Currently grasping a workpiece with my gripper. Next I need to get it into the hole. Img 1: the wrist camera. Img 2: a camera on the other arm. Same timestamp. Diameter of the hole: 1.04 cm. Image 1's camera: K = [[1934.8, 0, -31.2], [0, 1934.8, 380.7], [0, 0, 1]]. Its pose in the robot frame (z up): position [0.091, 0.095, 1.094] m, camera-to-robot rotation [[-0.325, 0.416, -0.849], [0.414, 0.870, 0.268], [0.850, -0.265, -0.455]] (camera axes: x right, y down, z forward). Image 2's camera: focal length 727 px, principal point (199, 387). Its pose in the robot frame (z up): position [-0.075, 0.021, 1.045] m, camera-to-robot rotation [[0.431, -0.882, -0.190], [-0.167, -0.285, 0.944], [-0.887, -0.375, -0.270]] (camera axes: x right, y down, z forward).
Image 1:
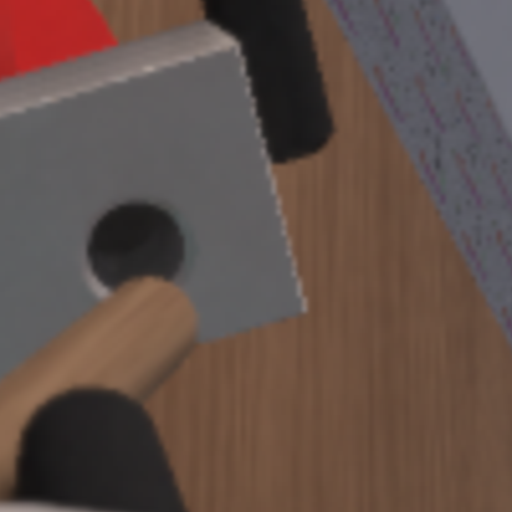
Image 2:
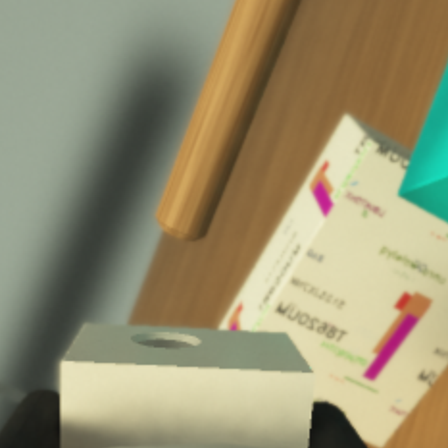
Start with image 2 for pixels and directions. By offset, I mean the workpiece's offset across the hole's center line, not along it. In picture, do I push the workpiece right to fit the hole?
No
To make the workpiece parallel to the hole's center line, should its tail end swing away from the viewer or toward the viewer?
Away
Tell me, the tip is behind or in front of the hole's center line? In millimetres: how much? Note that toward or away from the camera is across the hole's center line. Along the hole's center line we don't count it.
Behind, 3 mm
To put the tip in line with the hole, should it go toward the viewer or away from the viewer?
Toward
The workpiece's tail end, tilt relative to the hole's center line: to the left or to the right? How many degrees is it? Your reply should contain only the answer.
Right, 19 deg
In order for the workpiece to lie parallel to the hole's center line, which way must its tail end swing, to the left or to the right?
Left
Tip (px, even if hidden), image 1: (153, 322)
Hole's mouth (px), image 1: (137, 252)
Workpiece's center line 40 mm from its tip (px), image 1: (35, 428)
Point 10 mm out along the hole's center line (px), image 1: (148, 273)
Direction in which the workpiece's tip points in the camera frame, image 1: [0.32, -0.24, 0.92]
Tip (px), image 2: (177, 233)
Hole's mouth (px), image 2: (165, 339)
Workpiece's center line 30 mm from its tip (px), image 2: (246, 56)
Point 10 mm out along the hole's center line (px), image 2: (168, 283)
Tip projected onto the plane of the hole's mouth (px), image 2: (172, 336)
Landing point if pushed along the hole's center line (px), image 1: (132, 279)
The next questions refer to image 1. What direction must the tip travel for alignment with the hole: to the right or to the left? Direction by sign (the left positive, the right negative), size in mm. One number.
0
